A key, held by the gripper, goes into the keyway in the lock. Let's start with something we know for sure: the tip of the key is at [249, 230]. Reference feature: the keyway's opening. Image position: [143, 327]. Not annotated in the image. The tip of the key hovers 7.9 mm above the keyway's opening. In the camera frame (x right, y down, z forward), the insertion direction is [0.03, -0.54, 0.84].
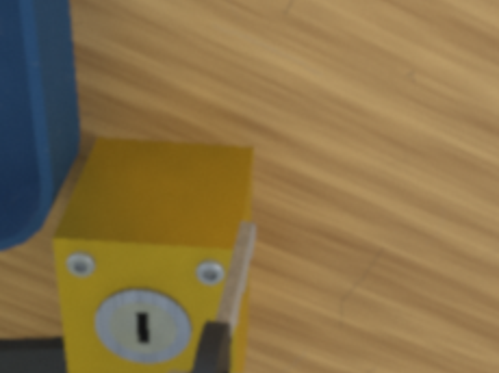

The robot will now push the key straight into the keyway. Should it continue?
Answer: No. Tilt the key's back end 4° to the right, pivoting on its tip. Shift the key 1.63 cm to the left and 3.59 cm further from the camera. Then guide it straight in.
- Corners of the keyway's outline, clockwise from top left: [135, 311], [148, 312], [149, 343], [137, 342]
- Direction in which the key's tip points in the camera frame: [0.09, -0.55, 0.83]
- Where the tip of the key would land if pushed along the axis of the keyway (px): [252, 206]
